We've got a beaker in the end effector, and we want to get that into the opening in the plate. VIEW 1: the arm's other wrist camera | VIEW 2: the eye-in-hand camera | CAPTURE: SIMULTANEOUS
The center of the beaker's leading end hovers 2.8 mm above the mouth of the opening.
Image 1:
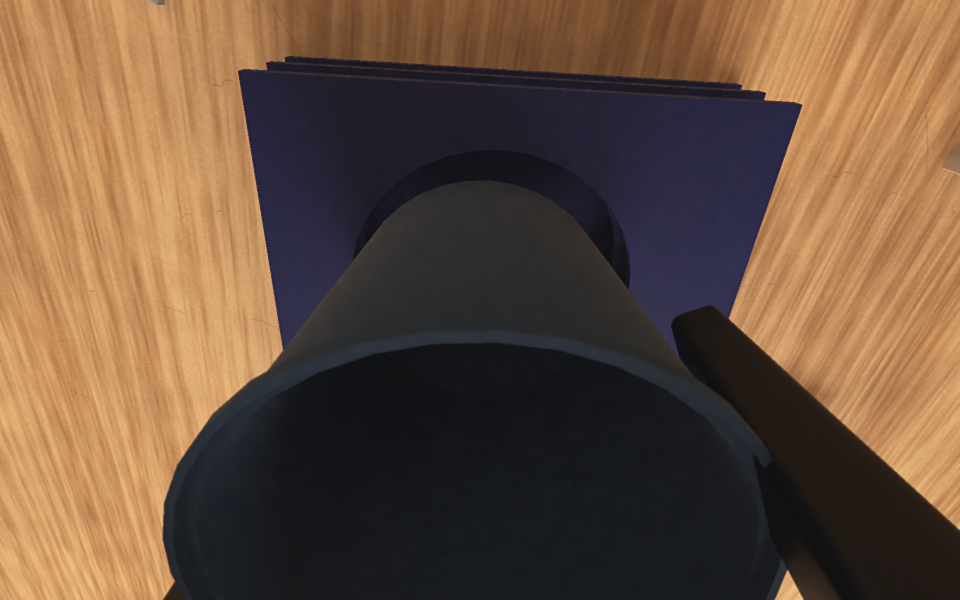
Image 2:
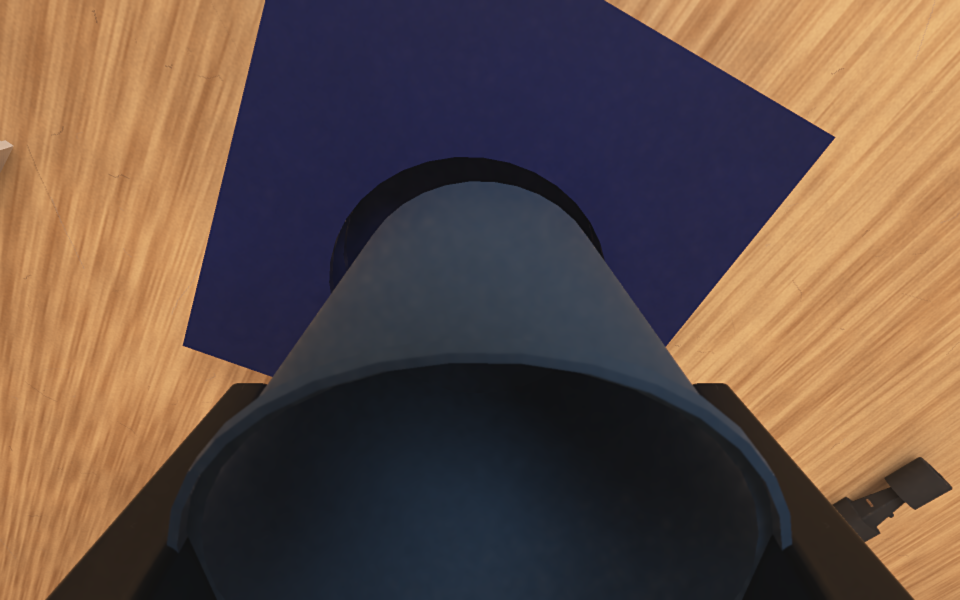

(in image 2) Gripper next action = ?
It's lined up and straight, so slide it straight in.
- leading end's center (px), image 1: [480, 300]
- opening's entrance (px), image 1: [490, 289]
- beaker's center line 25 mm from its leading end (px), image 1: [479, 369]
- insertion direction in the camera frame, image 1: [0.00, -0.50, 0.87]
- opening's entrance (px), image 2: [468, 294]
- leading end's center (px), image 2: [479, 300]
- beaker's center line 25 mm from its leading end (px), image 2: [479, 372]
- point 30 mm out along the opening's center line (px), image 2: [464, 380]
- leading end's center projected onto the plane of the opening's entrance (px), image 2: [479, 293]
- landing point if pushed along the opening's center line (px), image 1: [480, 293]
